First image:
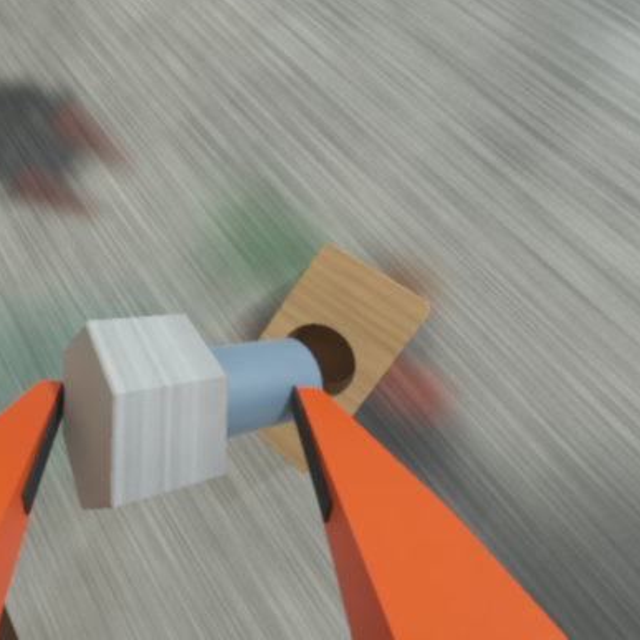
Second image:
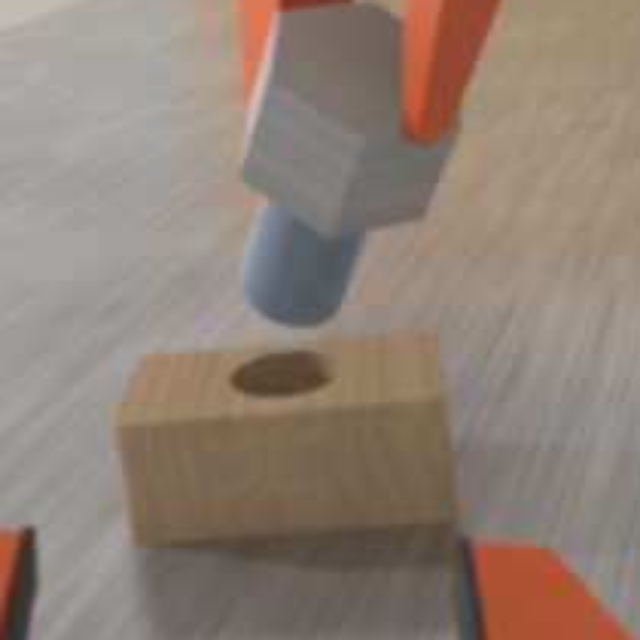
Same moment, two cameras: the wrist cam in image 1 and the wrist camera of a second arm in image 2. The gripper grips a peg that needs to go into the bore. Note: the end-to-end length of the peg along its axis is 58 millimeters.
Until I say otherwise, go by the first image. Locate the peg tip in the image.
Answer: (291, 377)
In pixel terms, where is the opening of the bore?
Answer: (316, 360)
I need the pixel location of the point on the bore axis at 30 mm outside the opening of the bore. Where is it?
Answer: (298, 380)
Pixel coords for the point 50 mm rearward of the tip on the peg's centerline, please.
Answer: (119, 409)
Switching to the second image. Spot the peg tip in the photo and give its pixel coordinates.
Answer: (291, 285)
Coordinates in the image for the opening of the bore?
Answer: (285, 373)
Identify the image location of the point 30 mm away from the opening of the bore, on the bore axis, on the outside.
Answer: (267, 231)
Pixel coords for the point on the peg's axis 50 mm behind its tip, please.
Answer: (356, 98)
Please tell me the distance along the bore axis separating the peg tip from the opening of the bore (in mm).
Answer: 19.2 mm
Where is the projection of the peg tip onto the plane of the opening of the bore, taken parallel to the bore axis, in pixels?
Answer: (303, 376)
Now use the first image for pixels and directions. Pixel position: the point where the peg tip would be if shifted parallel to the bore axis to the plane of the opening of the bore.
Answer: (303, 366)
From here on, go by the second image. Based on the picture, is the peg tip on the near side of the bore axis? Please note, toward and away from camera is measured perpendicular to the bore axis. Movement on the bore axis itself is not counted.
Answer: Yes
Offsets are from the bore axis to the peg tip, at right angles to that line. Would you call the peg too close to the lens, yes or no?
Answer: Yes
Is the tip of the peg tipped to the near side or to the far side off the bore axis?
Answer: Far side
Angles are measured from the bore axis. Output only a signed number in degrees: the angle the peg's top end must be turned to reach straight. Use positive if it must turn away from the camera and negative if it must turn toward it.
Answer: 30
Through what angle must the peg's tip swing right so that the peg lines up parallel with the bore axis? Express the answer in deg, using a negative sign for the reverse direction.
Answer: 18
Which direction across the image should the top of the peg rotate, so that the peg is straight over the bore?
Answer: Left
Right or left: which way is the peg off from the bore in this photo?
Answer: It's off to the right.
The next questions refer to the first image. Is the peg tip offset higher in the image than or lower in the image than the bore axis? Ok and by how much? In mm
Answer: Lower, 1.9 mm
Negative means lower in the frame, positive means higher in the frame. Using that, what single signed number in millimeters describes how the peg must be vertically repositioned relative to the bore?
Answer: +1.9 mm
